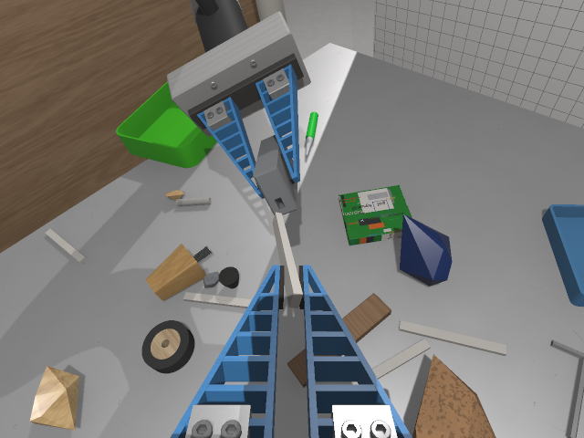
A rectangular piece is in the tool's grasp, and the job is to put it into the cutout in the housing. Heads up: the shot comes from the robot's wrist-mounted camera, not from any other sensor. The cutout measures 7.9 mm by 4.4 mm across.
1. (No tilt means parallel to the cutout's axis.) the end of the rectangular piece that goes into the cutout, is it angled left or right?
left

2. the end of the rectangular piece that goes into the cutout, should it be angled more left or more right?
right

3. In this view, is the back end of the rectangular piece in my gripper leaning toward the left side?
No

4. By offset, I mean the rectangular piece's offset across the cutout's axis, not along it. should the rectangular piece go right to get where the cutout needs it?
yes

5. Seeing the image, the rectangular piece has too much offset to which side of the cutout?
The left

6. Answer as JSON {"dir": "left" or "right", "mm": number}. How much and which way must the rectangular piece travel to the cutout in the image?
{"dir": "right", "mm": 1.2}

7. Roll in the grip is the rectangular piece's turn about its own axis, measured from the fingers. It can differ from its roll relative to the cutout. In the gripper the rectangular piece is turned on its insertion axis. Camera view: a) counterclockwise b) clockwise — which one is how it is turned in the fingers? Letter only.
b

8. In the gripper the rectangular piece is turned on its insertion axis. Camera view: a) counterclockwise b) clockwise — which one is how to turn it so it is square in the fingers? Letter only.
a

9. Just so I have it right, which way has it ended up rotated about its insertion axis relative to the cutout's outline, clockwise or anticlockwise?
Clockwise

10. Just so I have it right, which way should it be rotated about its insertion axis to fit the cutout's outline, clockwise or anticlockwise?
Anticlockwise

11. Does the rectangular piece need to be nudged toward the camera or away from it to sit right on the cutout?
Toward it

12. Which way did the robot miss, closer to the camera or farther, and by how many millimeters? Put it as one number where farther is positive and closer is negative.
+3.9 mm

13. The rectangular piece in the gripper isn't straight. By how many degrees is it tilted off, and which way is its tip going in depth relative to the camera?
5°, tip away from the camera
